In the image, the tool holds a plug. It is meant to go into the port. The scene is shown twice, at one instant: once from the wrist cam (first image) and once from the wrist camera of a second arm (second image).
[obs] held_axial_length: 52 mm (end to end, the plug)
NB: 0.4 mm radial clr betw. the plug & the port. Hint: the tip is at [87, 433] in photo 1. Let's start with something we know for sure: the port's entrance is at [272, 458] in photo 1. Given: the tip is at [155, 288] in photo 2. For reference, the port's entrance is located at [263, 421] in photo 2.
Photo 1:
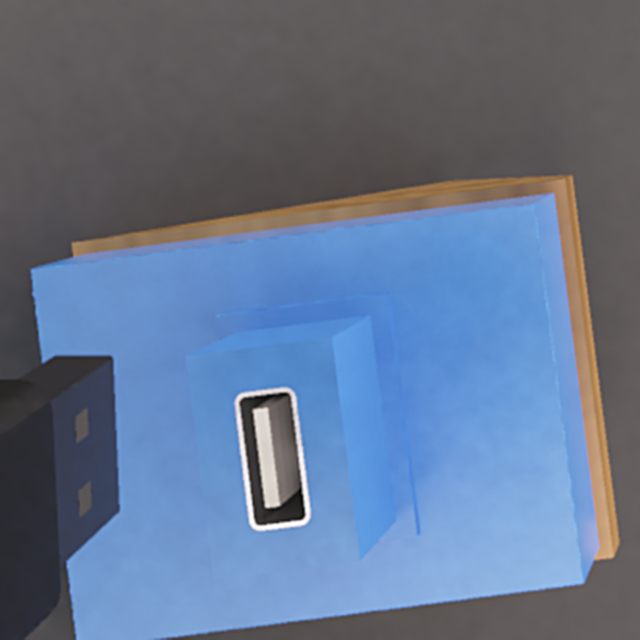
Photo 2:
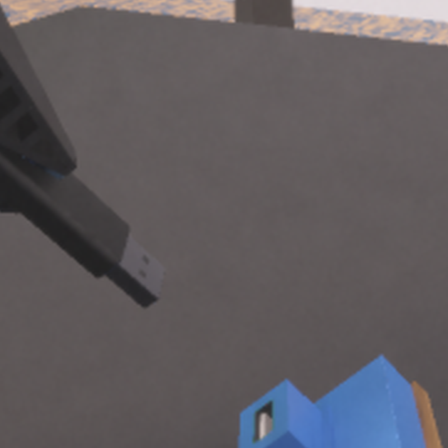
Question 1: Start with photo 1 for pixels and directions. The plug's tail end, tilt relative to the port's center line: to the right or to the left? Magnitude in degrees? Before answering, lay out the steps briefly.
Tip at [87, 433]
10 mm back along its center line: [20, 486]
If it were straight, that would be at [16, 470]
The difference has a component of 3.3 px to the right
At about 14.92 px/mm, that's 3.3 / 14.92 = 0.2 mm
Its tail end leans asin(0.2 / 10) = 1° that way, so its tip points to the left
Answer: Right, 1°

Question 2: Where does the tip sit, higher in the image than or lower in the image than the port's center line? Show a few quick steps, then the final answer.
Tip at [87, 433], port at [272, 458]
Gap along the axis ≈ 36.4 mm
Pushed straight in, it lands at [264, 342]
Its miss has a component of 116.7 px toward the top of the picture
Scale that way ≈ 10.3 px/mm
Offset = 116.7 / 10.3 = 11.3 mm
Answer: Higher

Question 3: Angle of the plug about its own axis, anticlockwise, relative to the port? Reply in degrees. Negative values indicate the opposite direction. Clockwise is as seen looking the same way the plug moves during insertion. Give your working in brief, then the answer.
Across its tip, its midline runs from [83, 354] to [90, 512]
Matched to the port, that would run from [73, 354] to [101, 512]
So it's rolled about 7° clockwise
Answer: -7

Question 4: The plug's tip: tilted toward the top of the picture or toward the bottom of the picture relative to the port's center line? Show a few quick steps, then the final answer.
Tip at [87, 433]
10 mm back along its center line: [20, 486]
If it were straight, that would be at [16, 470]
The difference has a component of 15.8 px toward the bottom of the picture
At about 15.0 px/mm, that's 15.8 / 15.0 = 1.1 mm
Its tail end leans asin(1.1 / 10) = 6° that way, so its tip points toward the top of the picture
Answer: Up
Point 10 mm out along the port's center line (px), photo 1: [234, 487]
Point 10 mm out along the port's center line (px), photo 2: [233, 393]
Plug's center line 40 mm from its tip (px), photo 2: [8, 158]
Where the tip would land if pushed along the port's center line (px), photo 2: [265, 393]
